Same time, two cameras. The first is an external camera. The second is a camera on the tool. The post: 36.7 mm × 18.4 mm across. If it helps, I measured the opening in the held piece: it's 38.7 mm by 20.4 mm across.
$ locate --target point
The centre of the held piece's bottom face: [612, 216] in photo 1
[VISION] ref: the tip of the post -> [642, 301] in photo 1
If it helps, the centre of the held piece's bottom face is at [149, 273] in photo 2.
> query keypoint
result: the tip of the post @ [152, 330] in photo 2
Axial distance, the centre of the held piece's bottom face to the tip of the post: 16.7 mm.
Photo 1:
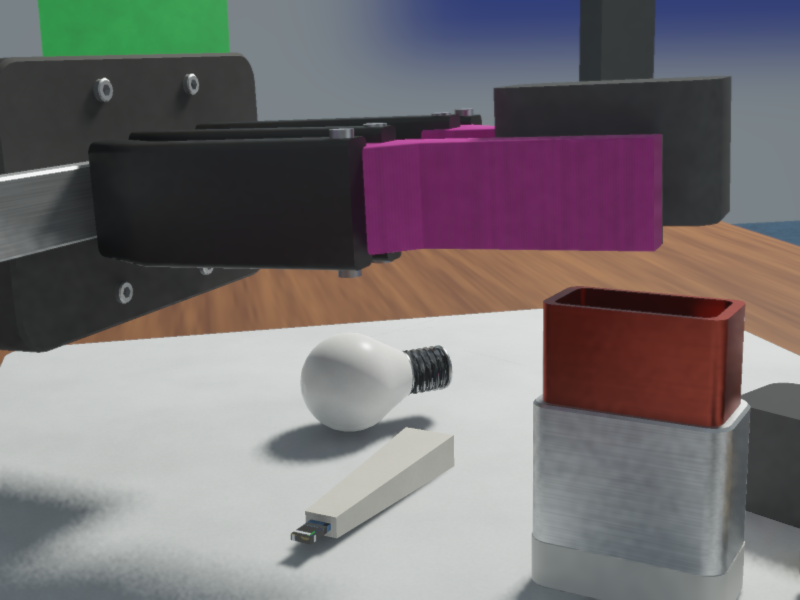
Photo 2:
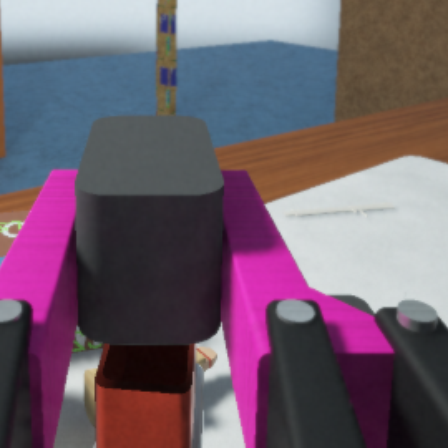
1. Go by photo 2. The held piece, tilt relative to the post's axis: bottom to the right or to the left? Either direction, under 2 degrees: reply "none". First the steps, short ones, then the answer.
Bottom at [149, 273]
20 mm back along its center line: [149, 178]
If it were straight, that would be at [149, 177]
The difference has a component of 0.3 px to the left
At about 5.16 px/mm, that's 0.3 / 5.16 = 0.1 mm
Its rear end leans asin(0.1 / 20) = 0° that way
Answer: none

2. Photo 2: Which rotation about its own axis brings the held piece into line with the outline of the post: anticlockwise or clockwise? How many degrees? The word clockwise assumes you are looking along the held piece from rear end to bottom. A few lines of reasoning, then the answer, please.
Across its bottom, its midline runs from [87, 273] to [211, 273]
Matched to the post, that would run from [88, 269] to [211, 277]
So it's rolled about 7° anticlockwise
Answer: 7 degrees clockwise

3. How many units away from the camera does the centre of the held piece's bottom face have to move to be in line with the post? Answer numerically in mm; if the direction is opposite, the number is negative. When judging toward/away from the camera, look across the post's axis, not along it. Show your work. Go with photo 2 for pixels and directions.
Photo 2: bottom at [149, 273], post at [152, 330]
Photo 1: bottom at [612, 216], post at [642, 301]
Let g be the gap along the axis, d the offset away from photo 2's camera, and s the offset to the right in photo 2
s ≈ -0.6 mm
In photo 2 it looks 10.2 mm out along the axis: 0.83 g + 0.56 d = 10.2
In photo 1 it looks -6.2 mm across the axis (right is positive): 0.98 d - 0.19 s = -6.2
Solving: g = 16.6 mm, d = -6.4 mm
Answer: 6.4

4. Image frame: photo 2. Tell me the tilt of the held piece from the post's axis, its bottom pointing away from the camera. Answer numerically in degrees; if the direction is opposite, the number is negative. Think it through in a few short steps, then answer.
If it were straight, the held piece would be seen about 61° from end-on
It's seen about 59° from end-on
Its rear end leans 61 - 59 = 2° nearer to the camera, so its bottom points further from the camera
Answer: 2

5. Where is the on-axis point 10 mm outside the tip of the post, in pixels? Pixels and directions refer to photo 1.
[644, 252]

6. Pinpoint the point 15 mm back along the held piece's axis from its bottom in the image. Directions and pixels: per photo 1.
[612, 140]

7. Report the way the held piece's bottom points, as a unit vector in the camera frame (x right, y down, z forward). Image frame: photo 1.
[0.05, 0.98, 0.20]

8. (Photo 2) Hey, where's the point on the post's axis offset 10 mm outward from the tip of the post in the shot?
[152, 286]

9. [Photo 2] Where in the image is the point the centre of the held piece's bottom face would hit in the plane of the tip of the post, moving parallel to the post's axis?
[149, 349]

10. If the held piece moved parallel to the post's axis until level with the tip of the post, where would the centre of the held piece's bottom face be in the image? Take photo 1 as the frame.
[611, 299]
